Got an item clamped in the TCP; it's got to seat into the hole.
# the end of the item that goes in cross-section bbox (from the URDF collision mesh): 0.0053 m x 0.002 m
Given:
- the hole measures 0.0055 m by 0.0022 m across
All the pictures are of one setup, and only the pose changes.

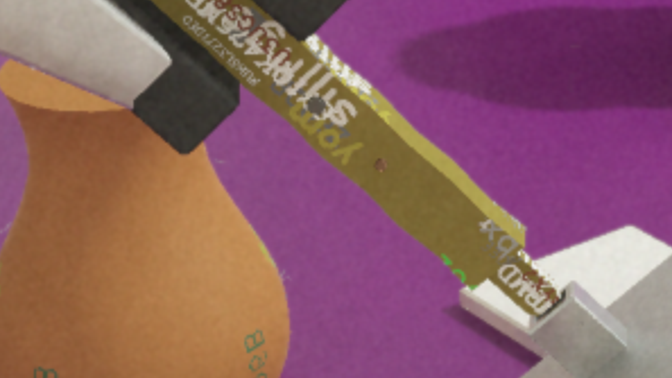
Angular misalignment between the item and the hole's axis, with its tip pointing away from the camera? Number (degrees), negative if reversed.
0

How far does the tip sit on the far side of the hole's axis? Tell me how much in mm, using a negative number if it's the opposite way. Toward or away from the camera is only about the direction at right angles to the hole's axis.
0.0

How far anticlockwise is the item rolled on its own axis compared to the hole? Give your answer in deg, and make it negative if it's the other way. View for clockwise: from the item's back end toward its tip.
0

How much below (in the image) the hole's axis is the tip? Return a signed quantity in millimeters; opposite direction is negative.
0.0

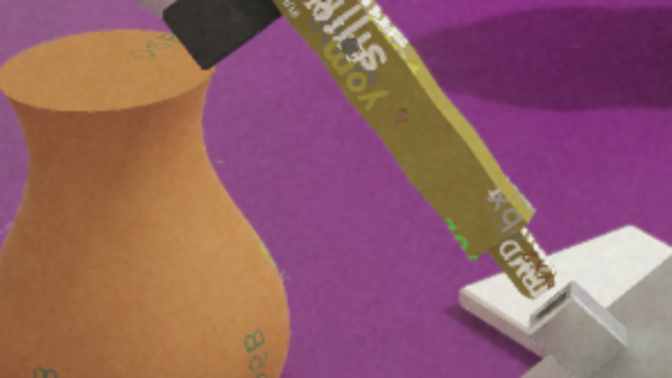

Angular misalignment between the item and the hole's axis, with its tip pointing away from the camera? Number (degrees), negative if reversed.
-9

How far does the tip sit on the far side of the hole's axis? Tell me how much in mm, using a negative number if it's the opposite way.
+2.8

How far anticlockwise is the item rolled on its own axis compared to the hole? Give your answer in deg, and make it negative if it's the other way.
-1

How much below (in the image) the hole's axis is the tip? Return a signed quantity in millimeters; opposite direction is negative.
-1.1

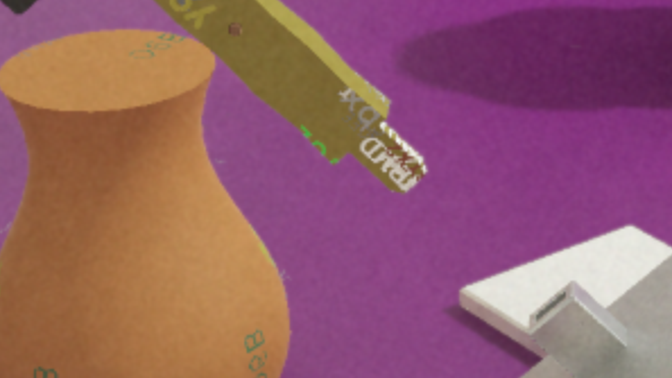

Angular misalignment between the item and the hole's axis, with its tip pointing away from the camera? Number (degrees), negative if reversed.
0

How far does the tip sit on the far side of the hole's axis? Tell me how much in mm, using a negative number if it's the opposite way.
0.0

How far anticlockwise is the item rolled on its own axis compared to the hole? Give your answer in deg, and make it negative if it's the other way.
0

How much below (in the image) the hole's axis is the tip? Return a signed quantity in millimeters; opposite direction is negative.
0.0

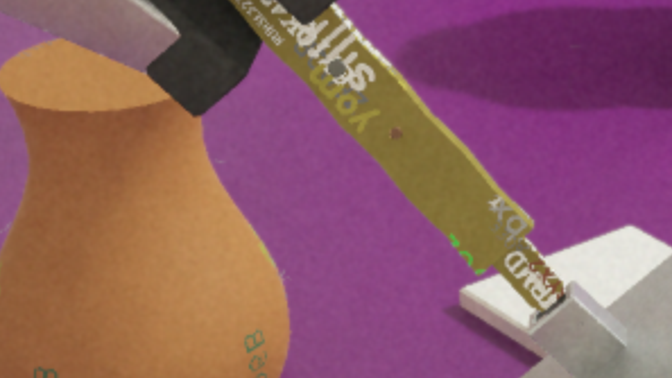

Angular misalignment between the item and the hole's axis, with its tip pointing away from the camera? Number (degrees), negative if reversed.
-12

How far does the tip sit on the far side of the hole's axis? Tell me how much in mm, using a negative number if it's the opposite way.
-1.1

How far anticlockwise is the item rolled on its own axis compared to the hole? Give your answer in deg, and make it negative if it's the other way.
+11

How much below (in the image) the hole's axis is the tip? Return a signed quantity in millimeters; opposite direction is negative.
-0.9

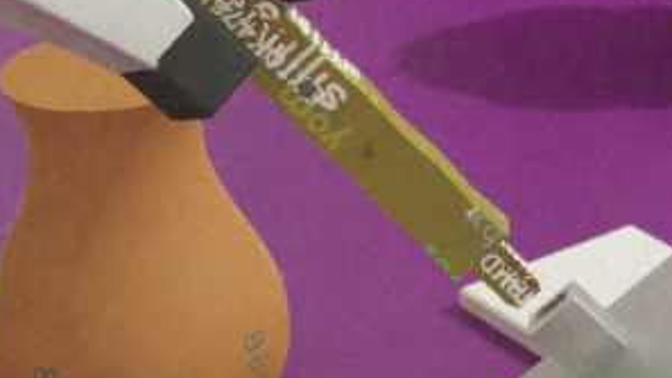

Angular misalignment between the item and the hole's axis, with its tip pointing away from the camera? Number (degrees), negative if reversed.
+1

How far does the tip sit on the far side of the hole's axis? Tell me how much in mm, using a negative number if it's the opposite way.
+1.8

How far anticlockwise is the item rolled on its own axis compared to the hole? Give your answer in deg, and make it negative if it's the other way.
+5

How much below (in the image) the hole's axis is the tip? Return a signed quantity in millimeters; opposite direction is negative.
+0.9

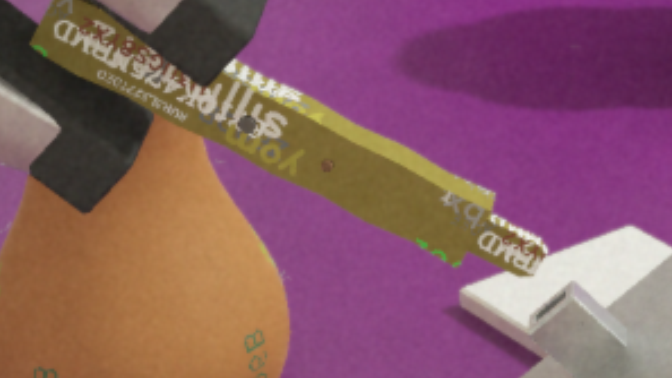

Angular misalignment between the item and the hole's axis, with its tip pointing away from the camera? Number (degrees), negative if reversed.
-10

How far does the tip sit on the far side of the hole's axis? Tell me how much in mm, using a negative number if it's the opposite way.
-1.4

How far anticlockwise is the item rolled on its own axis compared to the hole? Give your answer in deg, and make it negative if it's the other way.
0

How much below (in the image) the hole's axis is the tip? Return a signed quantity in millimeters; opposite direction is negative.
-3.2

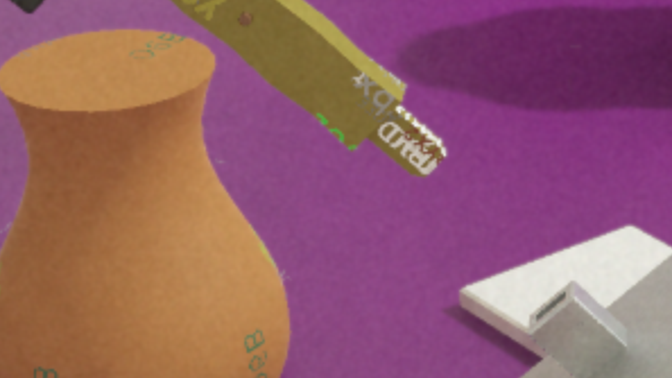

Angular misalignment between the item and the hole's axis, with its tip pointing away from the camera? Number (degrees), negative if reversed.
-3

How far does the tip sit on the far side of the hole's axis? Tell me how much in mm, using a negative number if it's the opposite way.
-0.8

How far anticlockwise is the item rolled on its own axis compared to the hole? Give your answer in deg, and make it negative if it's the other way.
0

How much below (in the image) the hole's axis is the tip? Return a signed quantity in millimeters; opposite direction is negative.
-3.2

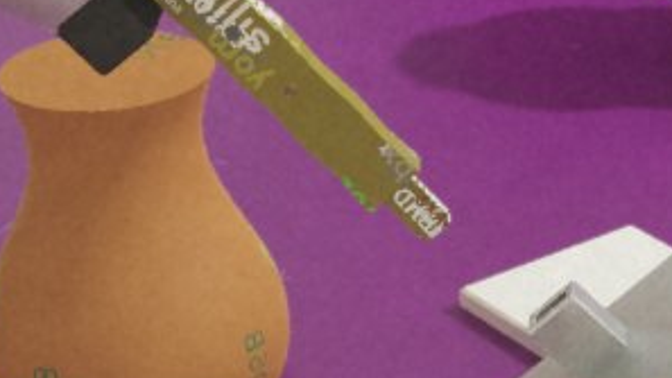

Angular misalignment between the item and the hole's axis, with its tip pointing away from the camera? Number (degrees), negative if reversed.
-1

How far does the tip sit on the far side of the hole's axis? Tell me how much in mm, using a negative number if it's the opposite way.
+34.3
